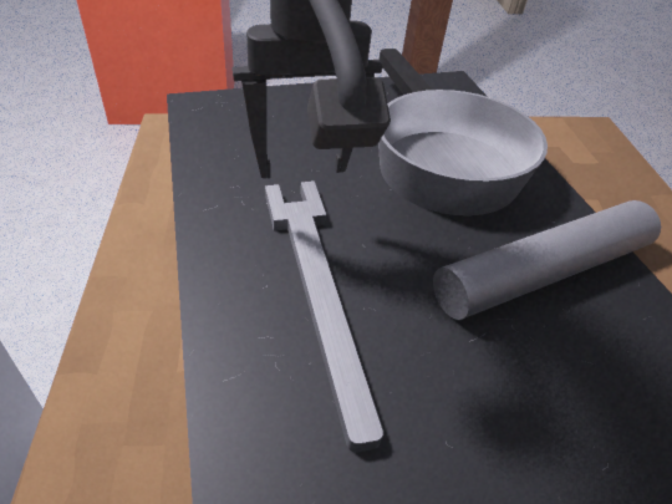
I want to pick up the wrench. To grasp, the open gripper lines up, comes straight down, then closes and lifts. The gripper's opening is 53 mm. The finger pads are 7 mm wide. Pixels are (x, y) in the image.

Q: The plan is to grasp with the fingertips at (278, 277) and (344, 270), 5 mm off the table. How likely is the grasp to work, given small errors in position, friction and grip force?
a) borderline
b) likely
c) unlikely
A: b
